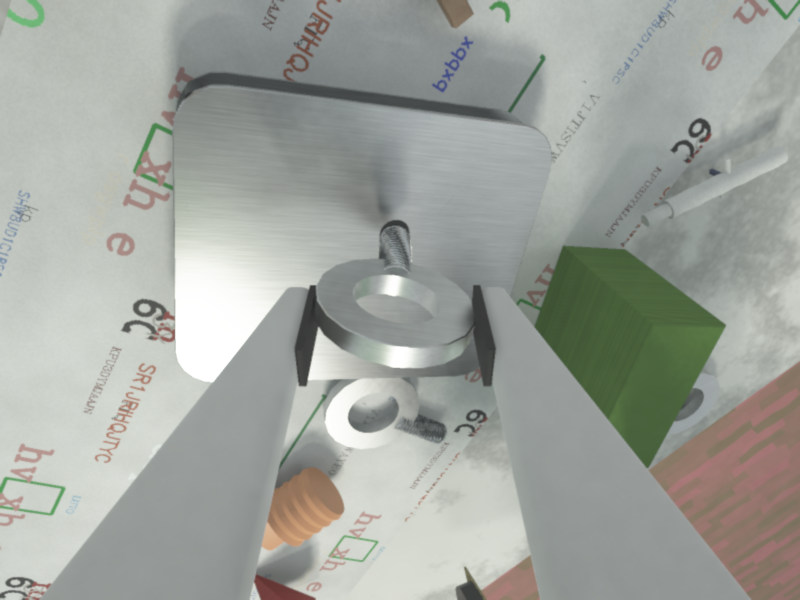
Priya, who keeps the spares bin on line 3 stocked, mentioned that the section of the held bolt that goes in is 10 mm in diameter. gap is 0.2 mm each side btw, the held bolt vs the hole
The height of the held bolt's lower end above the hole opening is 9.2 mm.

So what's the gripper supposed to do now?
Tilt the held bolt's rear end 15° right, pivoting on its tip. Move the held bolt 0.2 cm right and 0.3 cm down in the image. Then guide it straight in.

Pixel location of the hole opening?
(394, 234)

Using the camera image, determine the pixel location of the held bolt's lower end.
(395, 239)

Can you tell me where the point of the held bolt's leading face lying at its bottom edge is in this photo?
(395, 253)

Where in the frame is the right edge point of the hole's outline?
(409, 232)

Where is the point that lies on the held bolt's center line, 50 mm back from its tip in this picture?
(395, 330)

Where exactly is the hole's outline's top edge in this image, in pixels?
(394, 219)

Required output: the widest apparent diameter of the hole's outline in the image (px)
31 px

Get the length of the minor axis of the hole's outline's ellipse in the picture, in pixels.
27 px

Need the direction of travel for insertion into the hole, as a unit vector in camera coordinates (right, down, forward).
[-0.26, -0.52, 0.81]

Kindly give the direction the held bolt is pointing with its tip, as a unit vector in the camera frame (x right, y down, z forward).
[0.00, -0.54, 0.84]

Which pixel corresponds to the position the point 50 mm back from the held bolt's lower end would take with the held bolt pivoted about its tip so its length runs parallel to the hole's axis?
(448, 326)

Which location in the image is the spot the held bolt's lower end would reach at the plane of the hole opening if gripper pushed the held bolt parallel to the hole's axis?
(387, 227)
